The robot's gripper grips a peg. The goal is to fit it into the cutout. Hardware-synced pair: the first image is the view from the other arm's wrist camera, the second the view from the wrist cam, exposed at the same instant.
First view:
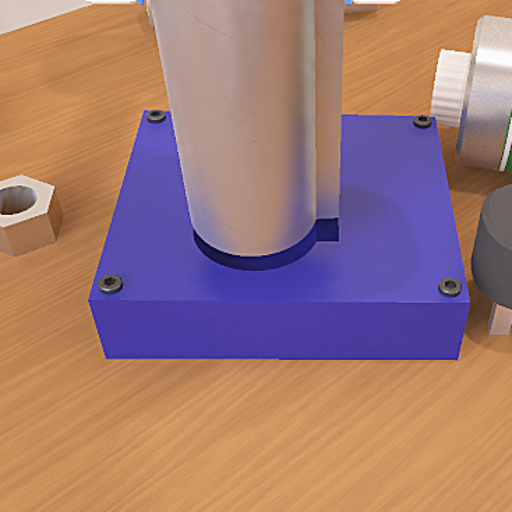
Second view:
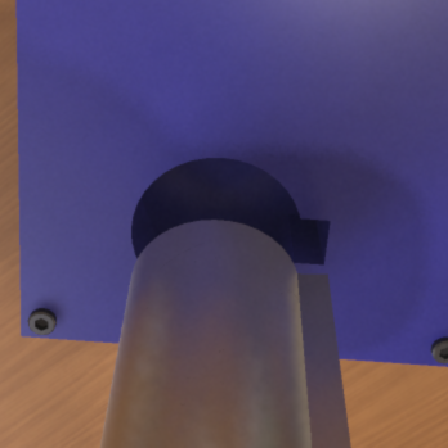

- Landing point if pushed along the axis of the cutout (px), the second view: (215, 259)
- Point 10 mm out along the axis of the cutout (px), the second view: (215, 257)
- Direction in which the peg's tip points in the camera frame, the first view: [-0.03, 0.61, 0.79]
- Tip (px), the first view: (254, 212)
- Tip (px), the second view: (214, 286)
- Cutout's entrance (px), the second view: (216, 235)
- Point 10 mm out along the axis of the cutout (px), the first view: (255, 202)
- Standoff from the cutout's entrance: 1.14 cm
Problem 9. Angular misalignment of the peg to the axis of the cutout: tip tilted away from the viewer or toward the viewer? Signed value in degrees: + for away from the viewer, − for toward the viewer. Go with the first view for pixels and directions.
+5
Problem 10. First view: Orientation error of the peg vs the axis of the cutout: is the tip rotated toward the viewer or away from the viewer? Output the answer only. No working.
Away
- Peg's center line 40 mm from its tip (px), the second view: (208, 421)
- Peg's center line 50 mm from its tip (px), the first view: (240, 65)
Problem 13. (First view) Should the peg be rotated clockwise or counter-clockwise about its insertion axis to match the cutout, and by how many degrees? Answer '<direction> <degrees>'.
clockwise 4
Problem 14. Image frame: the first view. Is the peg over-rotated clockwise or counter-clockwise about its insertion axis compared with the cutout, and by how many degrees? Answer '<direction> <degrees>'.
counter-clockwise 4
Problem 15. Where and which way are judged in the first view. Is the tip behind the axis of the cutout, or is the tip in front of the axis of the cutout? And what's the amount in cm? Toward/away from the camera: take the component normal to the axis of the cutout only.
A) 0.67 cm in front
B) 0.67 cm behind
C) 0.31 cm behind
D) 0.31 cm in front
A
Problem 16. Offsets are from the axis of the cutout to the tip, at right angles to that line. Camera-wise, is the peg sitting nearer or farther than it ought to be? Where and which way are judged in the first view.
nearer
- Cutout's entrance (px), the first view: (256, 228)
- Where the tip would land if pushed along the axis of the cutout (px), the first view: (256, 242)
